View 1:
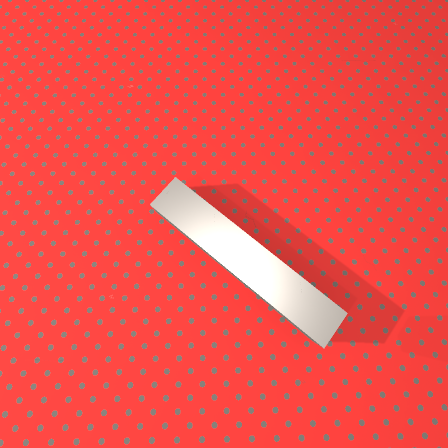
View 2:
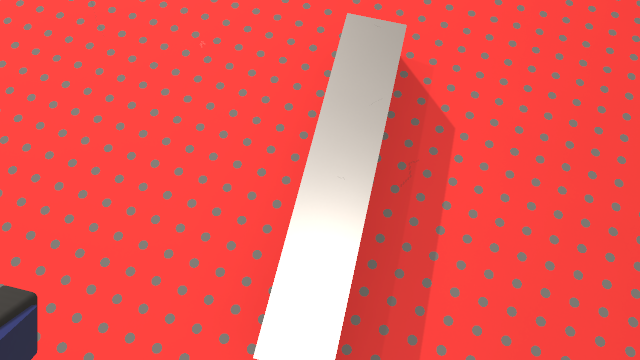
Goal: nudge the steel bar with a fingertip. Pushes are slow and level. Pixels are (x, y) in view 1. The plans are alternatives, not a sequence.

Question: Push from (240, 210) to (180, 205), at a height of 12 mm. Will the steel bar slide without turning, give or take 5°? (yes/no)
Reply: no

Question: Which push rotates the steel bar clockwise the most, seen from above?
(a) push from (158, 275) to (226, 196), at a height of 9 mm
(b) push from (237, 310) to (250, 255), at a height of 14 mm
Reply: (a)

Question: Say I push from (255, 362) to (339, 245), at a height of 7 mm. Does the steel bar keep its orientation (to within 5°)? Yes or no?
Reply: No

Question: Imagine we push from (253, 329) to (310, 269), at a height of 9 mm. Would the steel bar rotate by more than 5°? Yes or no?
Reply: Yes

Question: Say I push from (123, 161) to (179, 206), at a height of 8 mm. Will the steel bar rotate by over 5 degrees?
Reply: No.

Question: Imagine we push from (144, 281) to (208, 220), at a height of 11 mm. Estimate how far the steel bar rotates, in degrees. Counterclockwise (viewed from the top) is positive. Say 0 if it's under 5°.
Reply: -21
